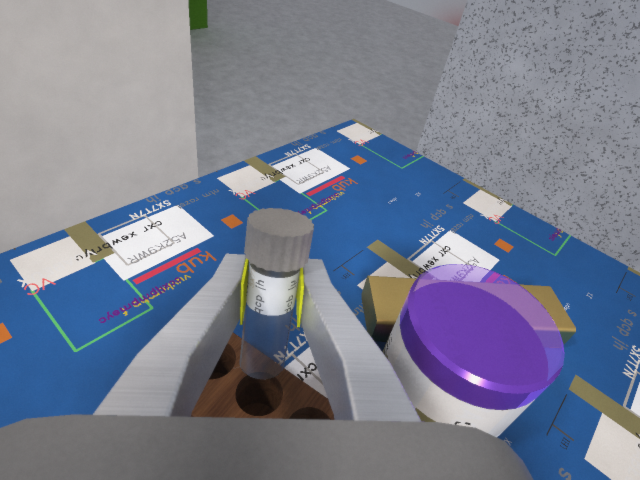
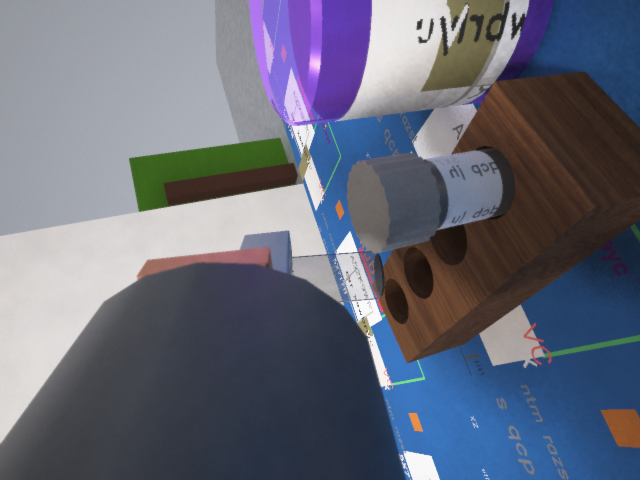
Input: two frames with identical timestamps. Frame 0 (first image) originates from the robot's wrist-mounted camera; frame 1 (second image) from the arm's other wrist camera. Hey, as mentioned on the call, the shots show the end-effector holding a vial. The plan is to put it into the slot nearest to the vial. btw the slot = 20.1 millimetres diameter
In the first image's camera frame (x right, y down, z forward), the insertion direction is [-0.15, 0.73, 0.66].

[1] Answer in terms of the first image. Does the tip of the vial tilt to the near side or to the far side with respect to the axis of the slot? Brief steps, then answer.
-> Tip at (261, 364)
50 mm back along its center line: (275, 260)
If it were straight, that would be at (269, 284)
The difference has a component of 27.5 px to the far side
At about 2.09 px/mm, that's 27.5 / 2.09 = 13.2 mm
Its rear end leans asin(13.2 / 50) = 15° that way, so its tip points to the near side
Final answer: Near side
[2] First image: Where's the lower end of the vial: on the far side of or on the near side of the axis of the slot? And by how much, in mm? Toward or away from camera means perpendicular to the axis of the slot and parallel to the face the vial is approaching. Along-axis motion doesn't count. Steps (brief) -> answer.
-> The first image: tip at (261, 364), slot at (259, 393)
The second image: tip at (379, 274), slot at (417, 272)
Let g be the gap along the axis, d the offset away from the first image's camera, and s the offset to the right in the first image
s ≈ -0.2 mm
In the first image it looks 11.3 mm out along the axis: 0.46 g + 0.89 d = 11.3
In the second image it looks 14.0 mm out along the axis: 0.87 g + 0.4 d - 0.28 s = 14.0
Solving: g = 13.4 mm, d = 5.8 mm
Final answer: Far side, 5.8 mm
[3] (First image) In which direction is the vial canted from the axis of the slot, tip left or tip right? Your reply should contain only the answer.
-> Left
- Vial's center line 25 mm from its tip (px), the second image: (313, 279)
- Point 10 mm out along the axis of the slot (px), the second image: (394, 279)
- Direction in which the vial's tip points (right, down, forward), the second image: [0.99, -0.07, 0.08]
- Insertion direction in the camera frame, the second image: [0.93, -0.20, 0.31]
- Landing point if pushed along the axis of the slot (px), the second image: (409, 266)
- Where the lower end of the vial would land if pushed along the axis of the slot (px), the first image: (260, 380)
